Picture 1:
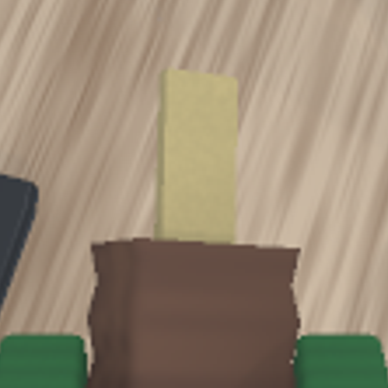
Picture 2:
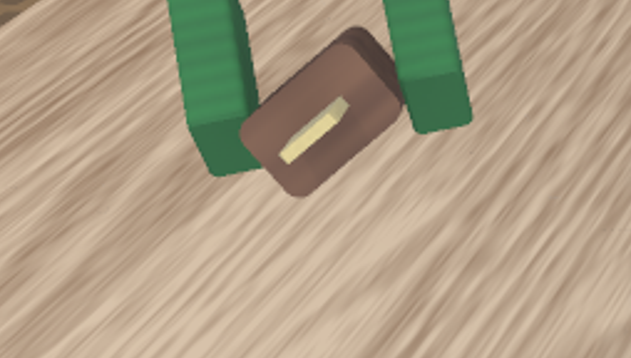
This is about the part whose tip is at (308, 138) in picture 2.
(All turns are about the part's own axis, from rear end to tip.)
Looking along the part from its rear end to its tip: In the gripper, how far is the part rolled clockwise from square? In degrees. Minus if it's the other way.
28

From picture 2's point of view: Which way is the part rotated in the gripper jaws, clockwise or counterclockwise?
Counterclockwise
